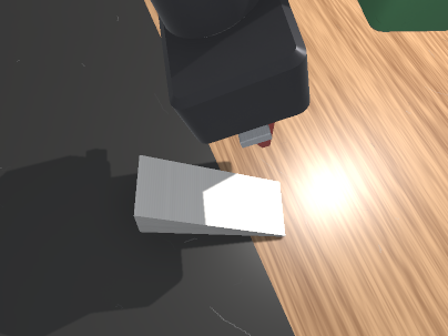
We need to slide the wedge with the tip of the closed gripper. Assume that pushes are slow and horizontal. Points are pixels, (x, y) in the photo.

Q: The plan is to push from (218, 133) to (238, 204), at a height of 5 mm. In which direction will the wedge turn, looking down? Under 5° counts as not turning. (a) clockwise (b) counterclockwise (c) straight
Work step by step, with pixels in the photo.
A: In the photo, it goes mostly down.
The center of mass is at (192, 199). Projected to the push's height, it's at (192, 204).
The push's line passes right of the center of mass.
Pushing down, right of the center of mass, turns it clockwise.
Answer: a
